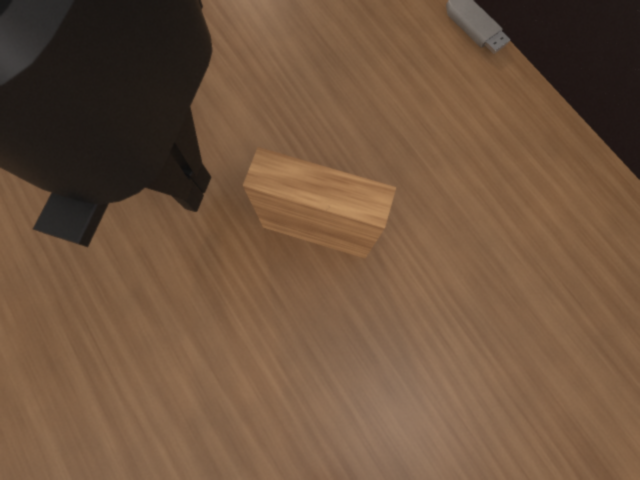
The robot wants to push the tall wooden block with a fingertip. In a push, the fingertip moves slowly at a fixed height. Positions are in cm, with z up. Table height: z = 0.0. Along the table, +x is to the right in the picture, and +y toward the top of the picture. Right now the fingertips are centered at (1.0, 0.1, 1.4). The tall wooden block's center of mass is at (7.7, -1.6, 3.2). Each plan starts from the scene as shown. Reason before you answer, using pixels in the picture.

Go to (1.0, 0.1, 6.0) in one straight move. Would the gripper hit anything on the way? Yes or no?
Path of the gripper's tip: (198, 192) to (166, 154)
Height above the table: 1.4 cm to 6.0 cm
Nothing is in the way.
Answer: No

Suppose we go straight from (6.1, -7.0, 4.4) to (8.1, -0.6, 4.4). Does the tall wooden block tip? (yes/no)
Center of mass: (319, 210)
Path: (281, 319) to (326, 184)
The push is 4.4 cm up, and the edge of the base is 0.9 cm past the center of mass.
Tipping takes table friction over about 0.2, and most tables have more.
Answer: yes
